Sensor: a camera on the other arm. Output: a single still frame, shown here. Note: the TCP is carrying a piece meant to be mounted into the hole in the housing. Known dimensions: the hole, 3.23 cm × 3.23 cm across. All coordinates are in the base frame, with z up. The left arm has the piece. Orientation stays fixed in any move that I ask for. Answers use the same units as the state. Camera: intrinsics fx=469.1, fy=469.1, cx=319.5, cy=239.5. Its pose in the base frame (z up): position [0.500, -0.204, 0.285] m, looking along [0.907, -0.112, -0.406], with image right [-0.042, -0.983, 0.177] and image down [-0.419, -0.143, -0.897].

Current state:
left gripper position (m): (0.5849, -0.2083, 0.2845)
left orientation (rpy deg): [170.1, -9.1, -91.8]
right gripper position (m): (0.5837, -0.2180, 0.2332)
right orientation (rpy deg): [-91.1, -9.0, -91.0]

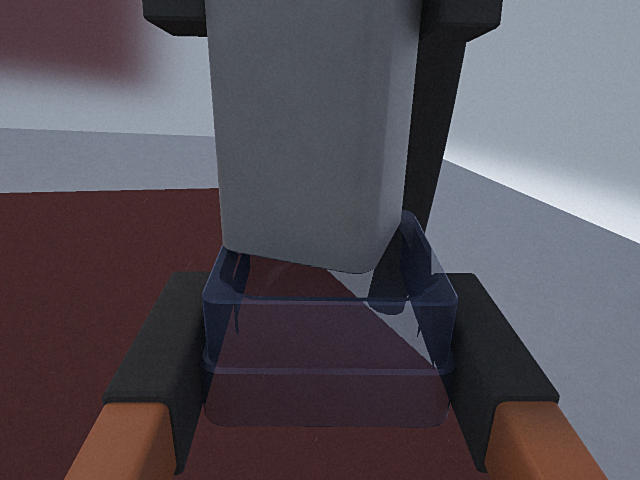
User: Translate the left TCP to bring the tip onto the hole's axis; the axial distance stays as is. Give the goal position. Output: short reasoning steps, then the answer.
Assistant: Now at (0.5849, -0.2083, 0.2845)
Move by (-0.0060, -0.0016, 0.0003)
x: 0.5849 - 0.0060 = 0.5789
y: -0.2083 - 0.0016 = -0.2099
z: 0.2845 + 0.0003 = 0.2848
=> (0.5789, -0.2099, 0.2848)
